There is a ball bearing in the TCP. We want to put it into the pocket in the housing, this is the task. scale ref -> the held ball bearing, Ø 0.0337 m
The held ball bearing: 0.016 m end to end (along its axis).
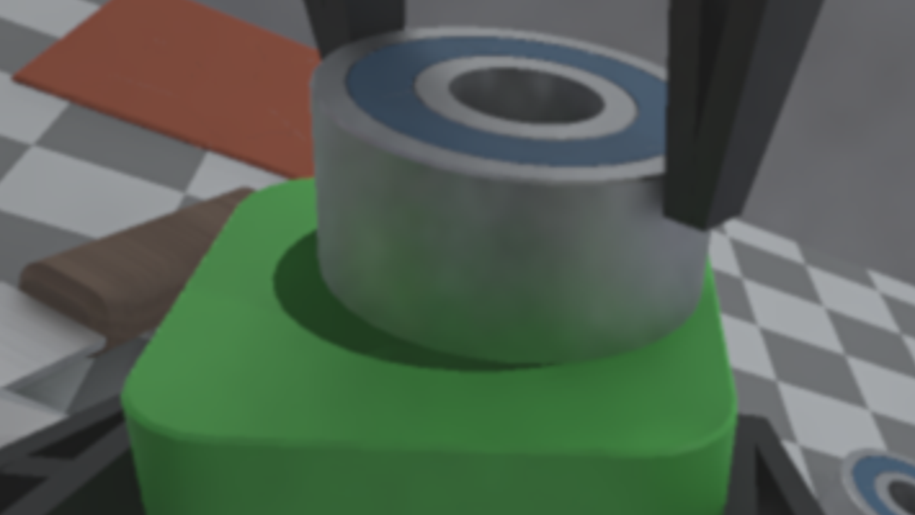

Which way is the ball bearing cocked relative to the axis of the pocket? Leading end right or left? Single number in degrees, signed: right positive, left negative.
-3
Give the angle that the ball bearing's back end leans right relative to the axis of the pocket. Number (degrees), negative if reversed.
3
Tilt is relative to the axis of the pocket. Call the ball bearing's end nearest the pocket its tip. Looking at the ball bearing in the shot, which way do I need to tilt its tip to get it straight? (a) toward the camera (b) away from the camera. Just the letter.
a
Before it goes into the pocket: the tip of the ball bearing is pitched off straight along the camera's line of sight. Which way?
Away from the lens
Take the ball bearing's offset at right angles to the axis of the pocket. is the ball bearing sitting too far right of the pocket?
yes
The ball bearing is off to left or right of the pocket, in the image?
Right
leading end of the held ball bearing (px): (518, 262)
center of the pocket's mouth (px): (478, 274)
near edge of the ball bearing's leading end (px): (520, 363)
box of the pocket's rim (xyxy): [273, 200, 666, 371]
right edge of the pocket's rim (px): (666, 280)
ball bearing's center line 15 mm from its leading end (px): (527, 102)
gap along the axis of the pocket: 1 mm
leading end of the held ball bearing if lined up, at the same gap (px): (477, 261)
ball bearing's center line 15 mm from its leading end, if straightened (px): (519, 98)
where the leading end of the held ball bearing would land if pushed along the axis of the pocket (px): (518, 275)
